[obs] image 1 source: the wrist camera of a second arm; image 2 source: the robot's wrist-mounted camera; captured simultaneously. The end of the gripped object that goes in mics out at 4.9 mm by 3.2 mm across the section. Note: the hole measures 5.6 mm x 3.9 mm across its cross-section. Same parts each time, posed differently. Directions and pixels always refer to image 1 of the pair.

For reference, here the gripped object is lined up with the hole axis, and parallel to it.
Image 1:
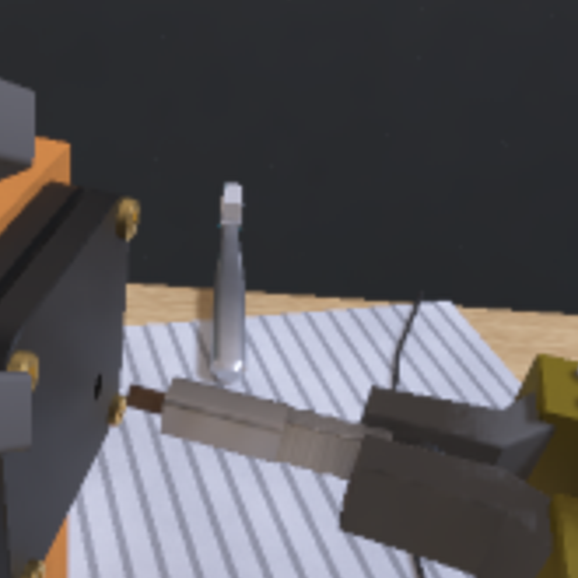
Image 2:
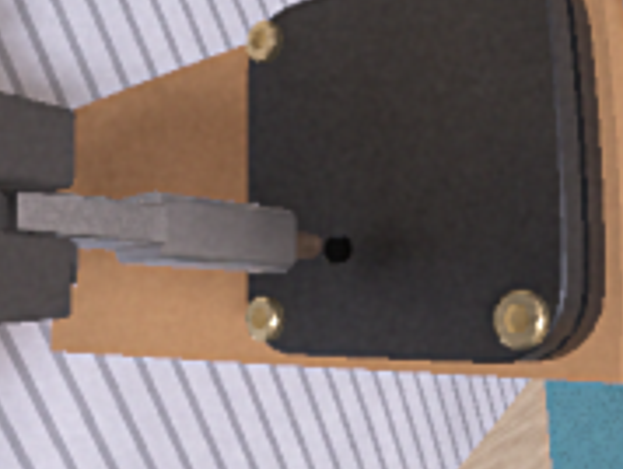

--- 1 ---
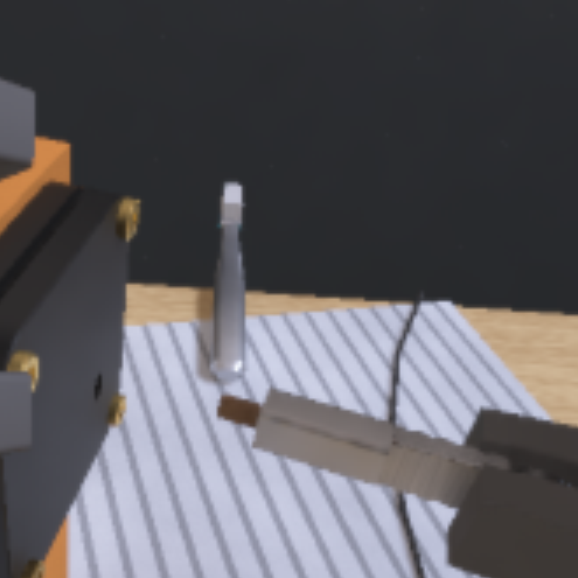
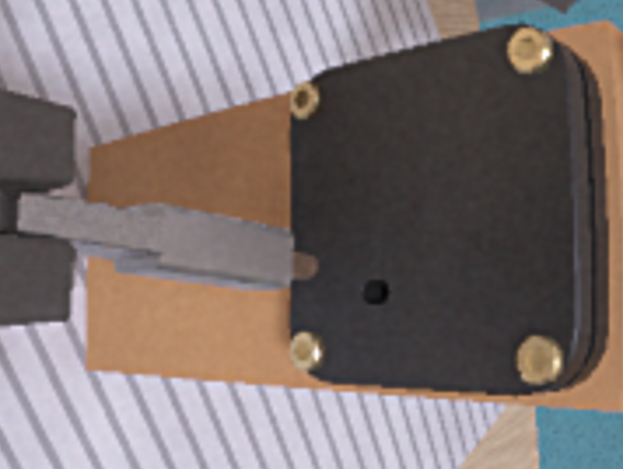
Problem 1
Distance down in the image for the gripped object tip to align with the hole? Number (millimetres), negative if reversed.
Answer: 2.3
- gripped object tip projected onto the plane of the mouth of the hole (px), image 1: [94, 373]

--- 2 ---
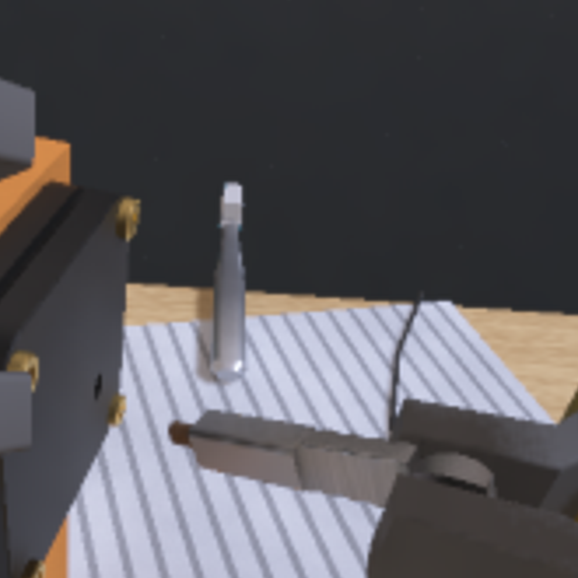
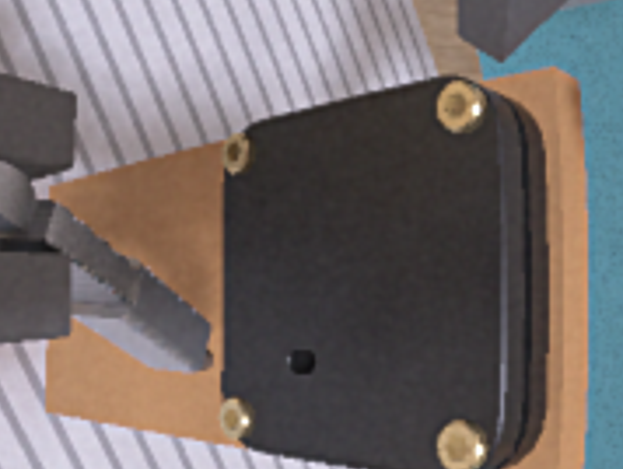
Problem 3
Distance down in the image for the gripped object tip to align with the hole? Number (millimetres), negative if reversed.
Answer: -4.7
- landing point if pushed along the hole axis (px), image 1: [96, 412]

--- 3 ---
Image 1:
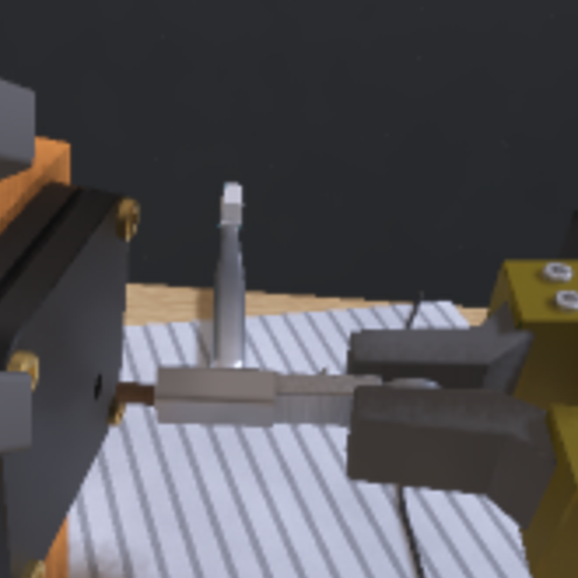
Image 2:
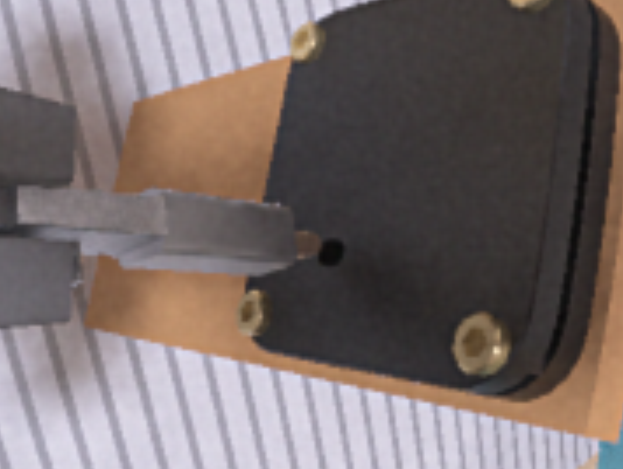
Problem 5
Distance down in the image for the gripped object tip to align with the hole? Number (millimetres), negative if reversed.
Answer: -0.2
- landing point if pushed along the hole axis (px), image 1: [98, 388]

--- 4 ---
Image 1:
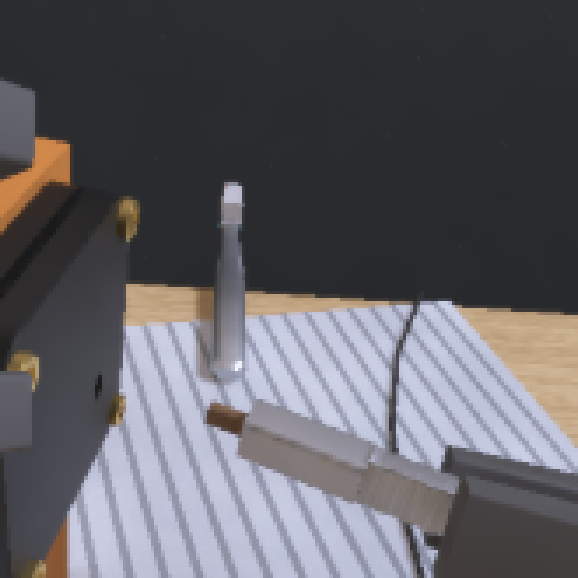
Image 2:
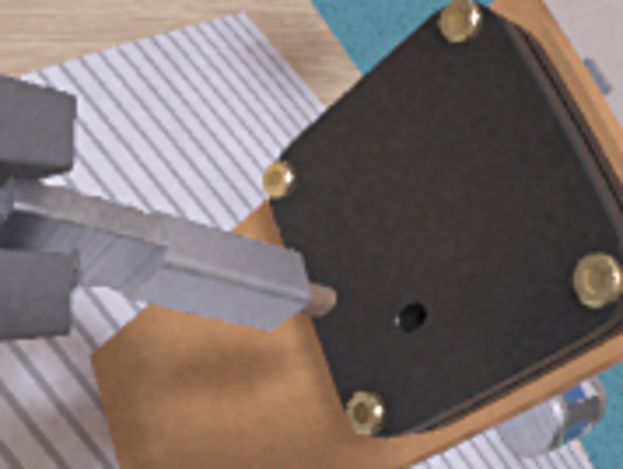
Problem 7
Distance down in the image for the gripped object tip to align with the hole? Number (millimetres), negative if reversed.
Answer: 0.6
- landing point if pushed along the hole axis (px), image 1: [96, 383]
